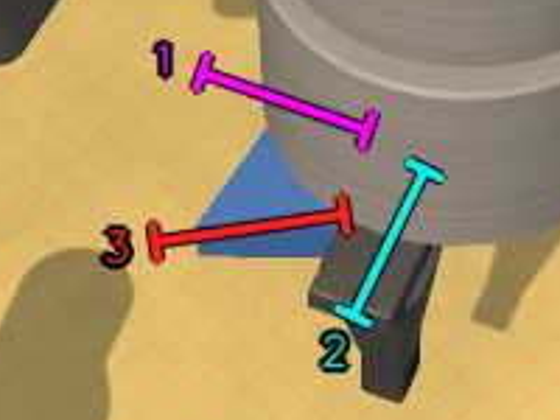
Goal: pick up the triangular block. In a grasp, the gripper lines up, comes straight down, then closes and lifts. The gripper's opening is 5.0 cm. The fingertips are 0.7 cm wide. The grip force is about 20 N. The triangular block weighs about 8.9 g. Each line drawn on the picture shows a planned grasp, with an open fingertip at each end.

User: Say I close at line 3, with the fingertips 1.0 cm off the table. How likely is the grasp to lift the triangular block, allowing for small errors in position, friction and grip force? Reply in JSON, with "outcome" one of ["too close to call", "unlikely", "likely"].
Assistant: {"outcome": "likely"}
